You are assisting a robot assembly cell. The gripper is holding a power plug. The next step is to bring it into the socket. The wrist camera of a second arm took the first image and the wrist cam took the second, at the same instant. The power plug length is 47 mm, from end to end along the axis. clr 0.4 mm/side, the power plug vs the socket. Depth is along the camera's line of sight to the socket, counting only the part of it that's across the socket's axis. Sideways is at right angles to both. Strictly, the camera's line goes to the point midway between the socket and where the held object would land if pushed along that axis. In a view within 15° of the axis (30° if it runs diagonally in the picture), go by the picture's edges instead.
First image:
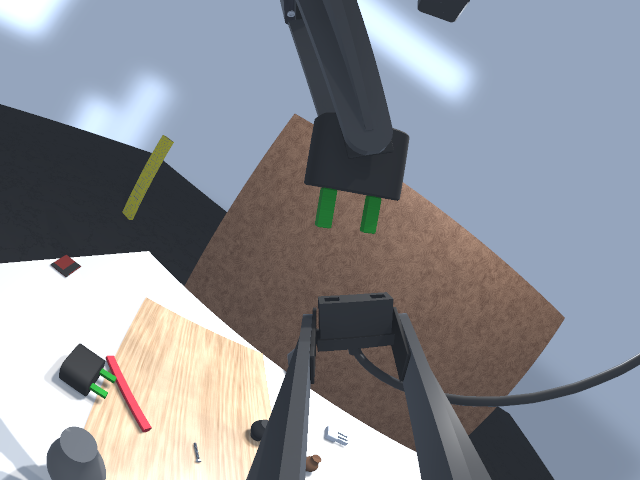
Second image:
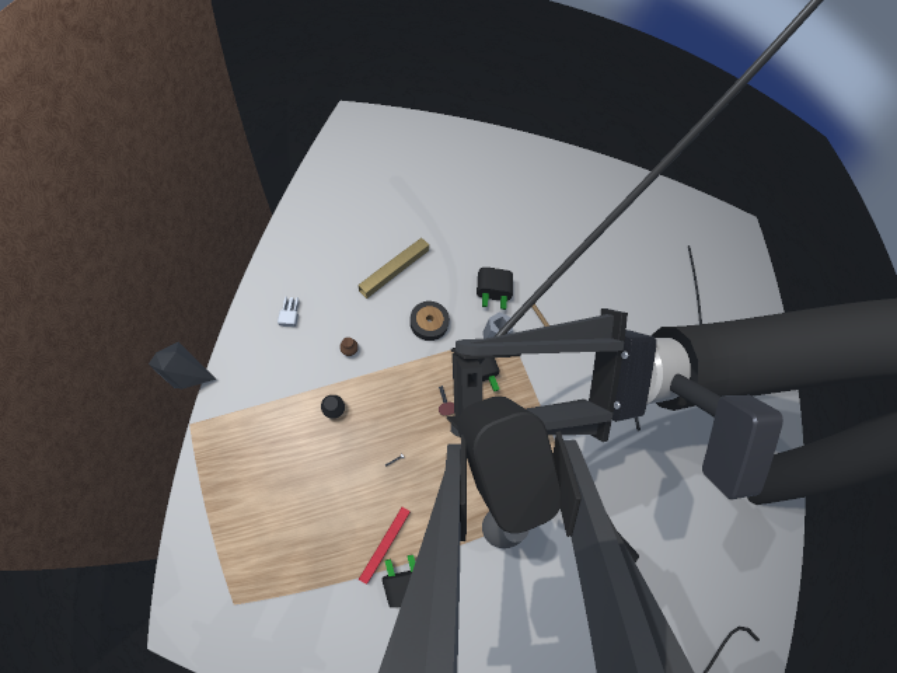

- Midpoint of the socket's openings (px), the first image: (355, 297)
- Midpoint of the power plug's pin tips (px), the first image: (345, 230)
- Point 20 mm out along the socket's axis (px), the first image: (355, 256)
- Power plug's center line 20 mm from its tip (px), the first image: (353, 185)
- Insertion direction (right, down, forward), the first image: [0.02, 0.99, 0.15]
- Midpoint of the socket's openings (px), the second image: (472, 400)
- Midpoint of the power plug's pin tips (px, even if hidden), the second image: (486, 437)
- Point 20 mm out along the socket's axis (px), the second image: (480, 417)
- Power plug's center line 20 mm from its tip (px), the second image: (499, 451)
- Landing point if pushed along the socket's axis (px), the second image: (473, 409)
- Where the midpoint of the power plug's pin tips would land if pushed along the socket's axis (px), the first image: (346, 298)
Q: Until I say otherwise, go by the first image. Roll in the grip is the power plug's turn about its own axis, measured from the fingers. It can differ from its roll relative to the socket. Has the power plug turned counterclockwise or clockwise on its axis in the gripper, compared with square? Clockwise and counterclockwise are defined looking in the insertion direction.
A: Counterclockwise
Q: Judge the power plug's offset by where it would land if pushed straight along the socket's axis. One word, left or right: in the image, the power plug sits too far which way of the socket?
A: left
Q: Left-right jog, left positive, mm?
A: -4.3 mm
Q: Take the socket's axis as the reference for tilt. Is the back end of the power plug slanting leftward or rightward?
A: It slants rightward.
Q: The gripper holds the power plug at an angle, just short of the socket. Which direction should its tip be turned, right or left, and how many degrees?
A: Right, 11 degrees
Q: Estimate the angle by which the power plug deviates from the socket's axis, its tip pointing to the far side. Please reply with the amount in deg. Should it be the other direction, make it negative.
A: 0
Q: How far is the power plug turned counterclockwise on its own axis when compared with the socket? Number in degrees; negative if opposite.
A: 14
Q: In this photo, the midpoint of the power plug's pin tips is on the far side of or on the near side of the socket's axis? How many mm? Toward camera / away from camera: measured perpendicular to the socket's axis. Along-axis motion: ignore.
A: 1.0 mm to the near side
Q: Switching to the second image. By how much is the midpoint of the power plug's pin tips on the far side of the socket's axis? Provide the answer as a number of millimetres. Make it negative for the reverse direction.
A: 4.2
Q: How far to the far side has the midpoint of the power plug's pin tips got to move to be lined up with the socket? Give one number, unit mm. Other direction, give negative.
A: -4.2
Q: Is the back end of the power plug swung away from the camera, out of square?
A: No
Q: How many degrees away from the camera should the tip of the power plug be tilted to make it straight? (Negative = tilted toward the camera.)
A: -9°
